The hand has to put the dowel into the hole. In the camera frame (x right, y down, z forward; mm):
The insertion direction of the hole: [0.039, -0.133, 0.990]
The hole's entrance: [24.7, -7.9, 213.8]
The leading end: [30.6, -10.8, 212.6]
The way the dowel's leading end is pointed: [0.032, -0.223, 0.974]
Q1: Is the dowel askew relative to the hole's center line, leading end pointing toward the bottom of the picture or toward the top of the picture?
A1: Up

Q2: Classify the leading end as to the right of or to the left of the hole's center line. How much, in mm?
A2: 5.8 mm right

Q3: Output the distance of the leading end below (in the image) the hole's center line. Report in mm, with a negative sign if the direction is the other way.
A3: -3.0
